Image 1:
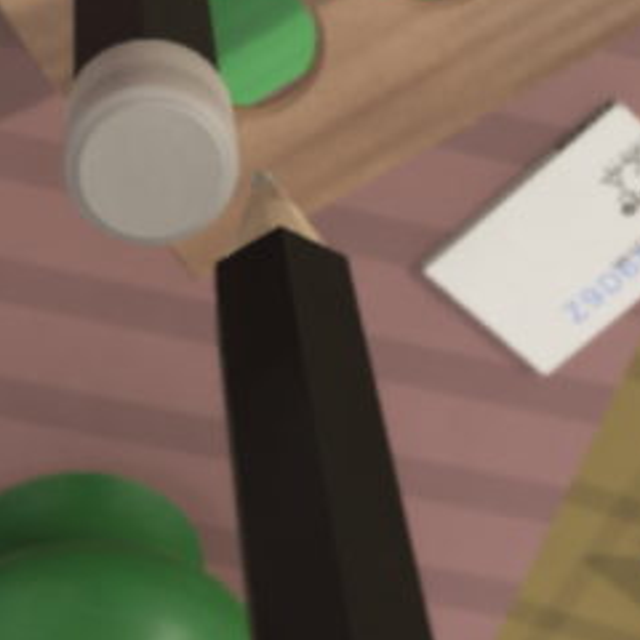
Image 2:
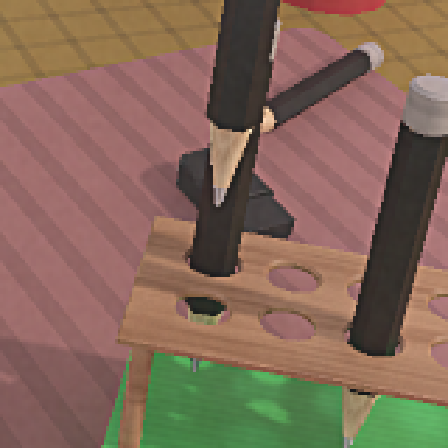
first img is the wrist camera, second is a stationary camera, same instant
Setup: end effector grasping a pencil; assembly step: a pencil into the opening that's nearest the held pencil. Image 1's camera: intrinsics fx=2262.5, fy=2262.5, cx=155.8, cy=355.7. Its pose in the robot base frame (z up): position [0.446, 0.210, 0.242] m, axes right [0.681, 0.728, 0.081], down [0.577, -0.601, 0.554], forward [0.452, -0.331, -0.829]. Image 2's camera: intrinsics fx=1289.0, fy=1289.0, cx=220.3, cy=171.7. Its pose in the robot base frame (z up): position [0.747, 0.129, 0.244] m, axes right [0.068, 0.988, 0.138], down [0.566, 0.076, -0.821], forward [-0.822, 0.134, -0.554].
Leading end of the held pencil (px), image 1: (262, 175)
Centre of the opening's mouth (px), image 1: (247, 47)
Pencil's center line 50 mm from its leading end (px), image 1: (318, 521)
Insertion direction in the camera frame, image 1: [-0.03, -0.49, 0.87]
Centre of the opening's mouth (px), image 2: (203, 305)
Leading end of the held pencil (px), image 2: (217, 204)
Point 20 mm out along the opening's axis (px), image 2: (216, 229)
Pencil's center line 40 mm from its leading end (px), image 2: (246, 32)
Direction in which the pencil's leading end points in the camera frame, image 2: [-0.15, 0.87, 0.47]
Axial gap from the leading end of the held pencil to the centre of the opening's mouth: 26.2 mm
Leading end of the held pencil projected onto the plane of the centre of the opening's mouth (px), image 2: (200, 305)
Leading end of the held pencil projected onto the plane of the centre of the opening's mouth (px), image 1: (241, 54)
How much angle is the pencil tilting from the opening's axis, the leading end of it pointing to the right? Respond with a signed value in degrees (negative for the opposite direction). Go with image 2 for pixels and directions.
0
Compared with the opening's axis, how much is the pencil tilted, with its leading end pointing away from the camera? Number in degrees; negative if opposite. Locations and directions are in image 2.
0
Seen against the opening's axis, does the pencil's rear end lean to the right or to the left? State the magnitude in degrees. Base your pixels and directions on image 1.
0 deg
